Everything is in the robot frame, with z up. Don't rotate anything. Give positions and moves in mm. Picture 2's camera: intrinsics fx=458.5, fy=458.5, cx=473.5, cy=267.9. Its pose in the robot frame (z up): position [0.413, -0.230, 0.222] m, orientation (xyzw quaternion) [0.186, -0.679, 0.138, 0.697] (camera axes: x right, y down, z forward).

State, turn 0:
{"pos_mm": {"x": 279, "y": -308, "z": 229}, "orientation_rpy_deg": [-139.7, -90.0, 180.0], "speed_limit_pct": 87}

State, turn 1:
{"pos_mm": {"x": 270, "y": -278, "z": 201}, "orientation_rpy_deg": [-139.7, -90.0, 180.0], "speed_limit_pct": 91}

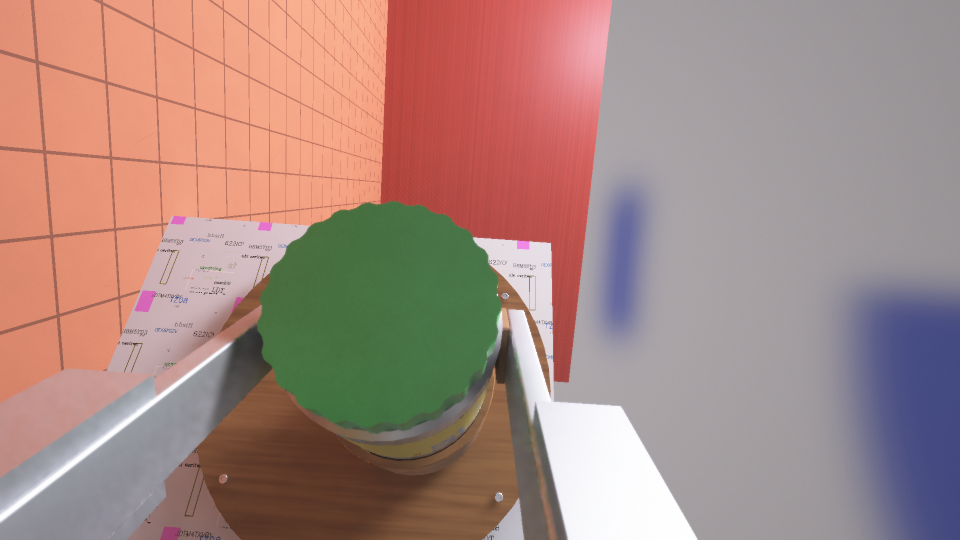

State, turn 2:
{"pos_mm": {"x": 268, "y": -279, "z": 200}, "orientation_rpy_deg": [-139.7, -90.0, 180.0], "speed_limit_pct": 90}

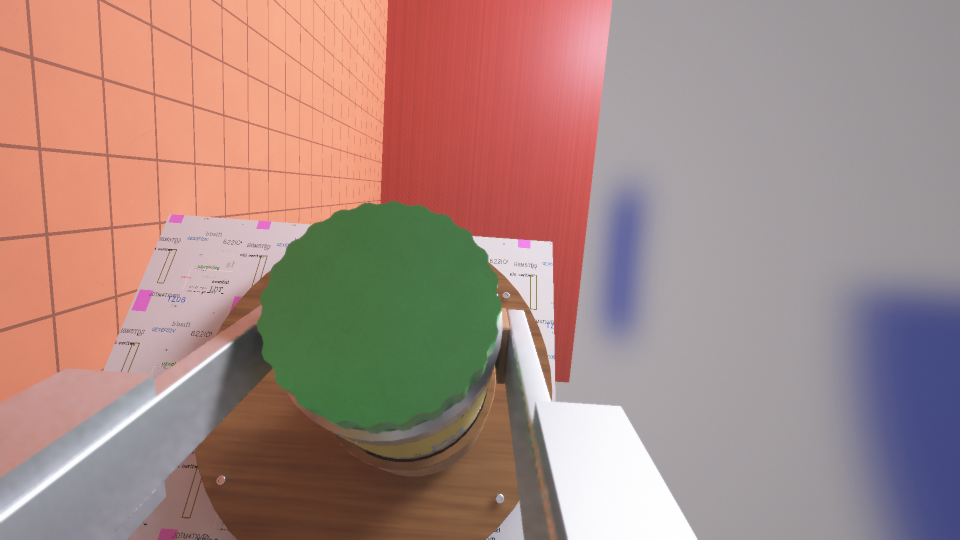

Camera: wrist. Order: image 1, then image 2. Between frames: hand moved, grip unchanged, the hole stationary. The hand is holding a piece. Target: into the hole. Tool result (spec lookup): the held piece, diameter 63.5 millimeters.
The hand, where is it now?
{"x": 268, "y": -279, "z": 200}
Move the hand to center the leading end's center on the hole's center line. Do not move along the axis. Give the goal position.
{"x": 268, "y": -279, "z": 200}
